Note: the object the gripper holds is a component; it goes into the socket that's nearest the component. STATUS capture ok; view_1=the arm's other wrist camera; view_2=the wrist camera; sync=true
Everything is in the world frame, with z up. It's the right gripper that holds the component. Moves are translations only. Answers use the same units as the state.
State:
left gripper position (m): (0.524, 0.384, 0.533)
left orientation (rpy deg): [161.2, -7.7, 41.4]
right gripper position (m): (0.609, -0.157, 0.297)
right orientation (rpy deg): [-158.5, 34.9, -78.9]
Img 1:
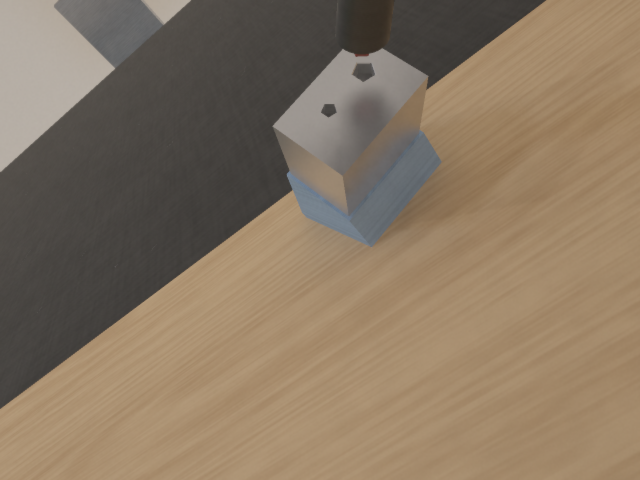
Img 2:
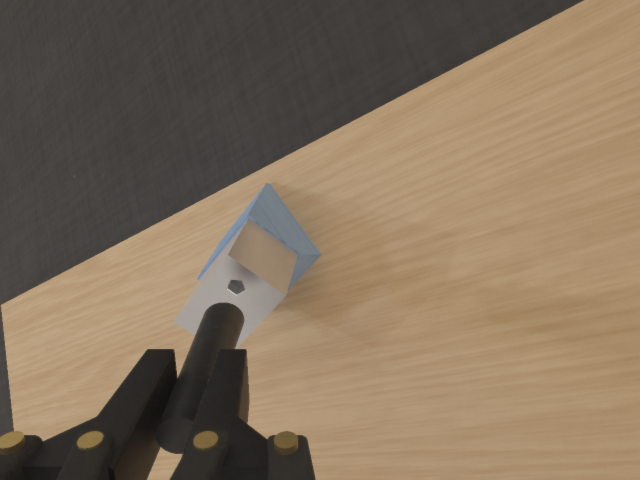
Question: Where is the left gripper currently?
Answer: (0.524, 0.384, 0.533)
